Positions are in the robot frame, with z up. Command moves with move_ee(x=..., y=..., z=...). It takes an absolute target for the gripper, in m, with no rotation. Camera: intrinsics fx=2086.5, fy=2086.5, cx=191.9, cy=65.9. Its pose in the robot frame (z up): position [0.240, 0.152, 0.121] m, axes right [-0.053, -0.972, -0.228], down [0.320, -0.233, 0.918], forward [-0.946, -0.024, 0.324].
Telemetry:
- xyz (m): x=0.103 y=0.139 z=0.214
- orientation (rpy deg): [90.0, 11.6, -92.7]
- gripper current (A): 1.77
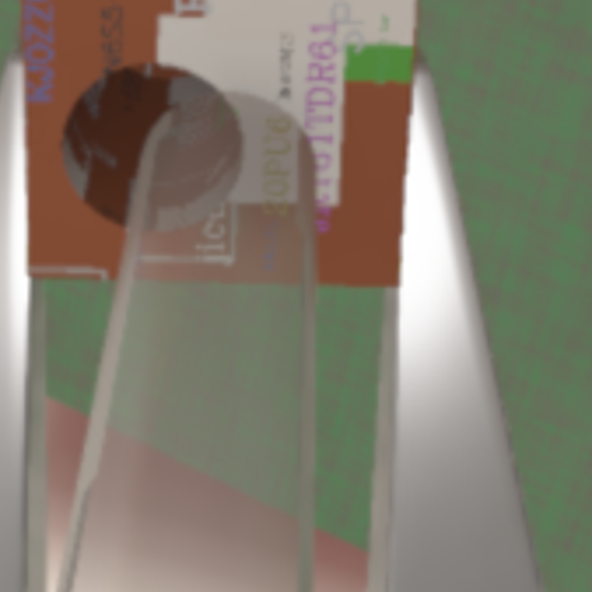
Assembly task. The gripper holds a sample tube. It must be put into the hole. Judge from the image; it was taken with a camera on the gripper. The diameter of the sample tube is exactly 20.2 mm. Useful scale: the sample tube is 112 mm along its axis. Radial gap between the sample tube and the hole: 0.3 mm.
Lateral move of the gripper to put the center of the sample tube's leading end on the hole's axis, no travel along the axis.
move_ee(x=0.103, y=0.148, z=0.214)
